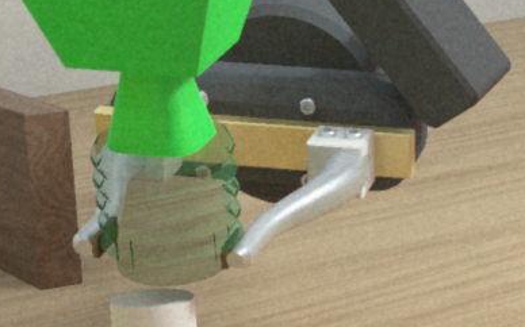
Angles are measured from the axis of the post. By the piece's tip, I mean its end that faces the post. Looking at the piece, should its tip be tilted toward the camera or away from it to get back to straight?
toward
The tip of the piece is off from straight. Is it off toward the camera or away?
away
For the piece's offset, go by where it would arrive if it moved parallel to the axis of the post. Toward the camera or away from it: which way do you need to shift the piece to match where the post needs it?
Toward
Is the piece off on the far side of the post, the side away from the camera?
Yes
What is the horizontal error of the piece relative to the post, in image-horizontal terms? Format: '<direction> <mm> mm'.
right 6.9 mm
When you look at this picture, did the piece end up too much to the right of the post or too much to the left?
right
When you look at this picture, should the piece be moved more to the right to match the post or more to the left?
left
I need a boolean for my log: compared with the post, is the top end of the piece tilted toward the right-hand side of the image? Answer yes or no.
no
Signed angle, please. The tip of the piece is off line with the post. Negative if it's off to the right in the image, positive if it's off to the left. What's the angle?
-2°
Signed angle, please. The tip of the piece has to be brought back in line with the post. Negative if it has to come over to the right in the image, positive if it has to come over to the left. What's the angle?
2°
